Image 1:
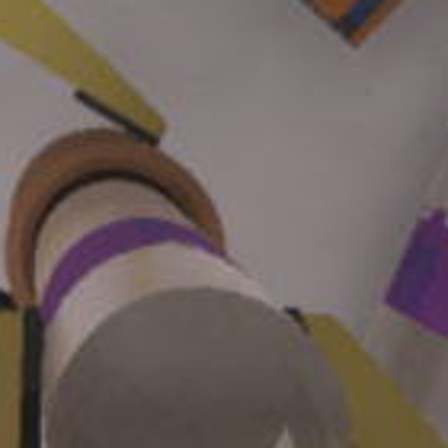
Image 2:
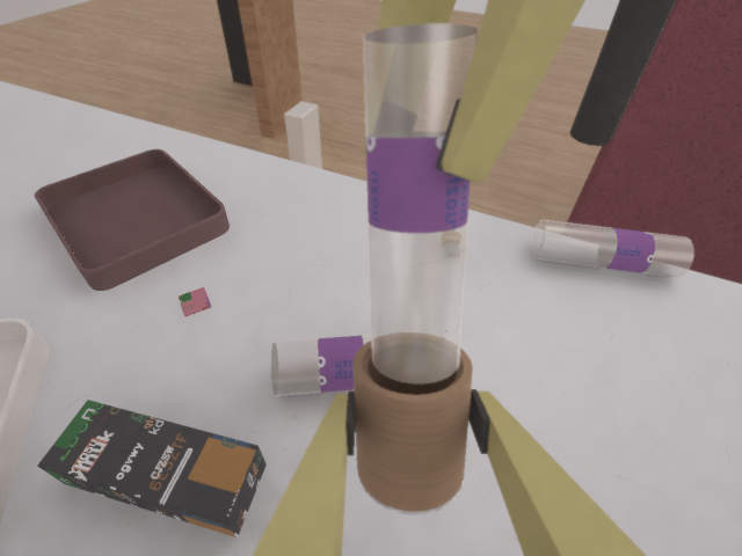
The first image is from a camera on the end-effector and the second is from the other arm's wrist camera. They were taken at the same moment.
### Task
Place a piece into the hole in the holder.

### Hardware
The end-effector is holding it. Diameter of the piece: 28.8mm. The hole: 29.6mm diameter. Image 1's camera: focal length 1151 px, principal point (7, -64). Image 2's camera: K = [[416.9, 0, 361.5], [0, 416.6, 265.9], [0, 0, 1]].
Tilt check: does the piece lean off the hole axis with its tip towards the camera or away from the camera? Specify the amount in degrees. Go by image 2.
towards, 0.6°

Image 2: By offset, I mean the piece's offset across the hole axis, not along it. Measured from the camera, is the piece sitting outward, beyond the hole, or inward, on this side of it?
Outward

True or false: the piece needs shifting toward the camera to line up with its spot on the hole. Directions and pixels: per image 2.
True

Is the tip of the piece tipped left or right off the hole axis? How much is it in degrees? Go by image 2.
right, 0.5°

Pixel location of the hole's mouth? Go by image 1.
(115, 254)

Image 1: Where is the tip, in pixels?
(116, 263)

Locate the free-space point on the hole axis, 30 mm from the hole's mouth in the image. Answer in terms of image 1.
(128, 287)

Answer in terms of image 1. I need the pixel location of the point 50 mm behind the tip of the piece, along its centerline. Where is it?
(146, 329)

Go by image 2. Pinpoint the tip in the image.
(415, 359)

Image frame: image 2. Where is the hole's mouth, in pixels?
(411, 362)

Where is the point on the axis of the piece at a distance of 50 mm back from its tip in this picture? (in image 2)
(417, 213)

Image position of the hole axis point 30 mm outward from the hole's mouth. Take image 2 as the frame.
(413, 279)

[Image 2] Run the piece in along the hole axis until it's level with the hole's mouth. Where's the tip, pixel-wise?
(415, 360)

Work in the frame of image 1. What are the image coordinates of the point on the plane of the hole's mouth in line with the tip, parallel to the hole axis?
(116, 262)
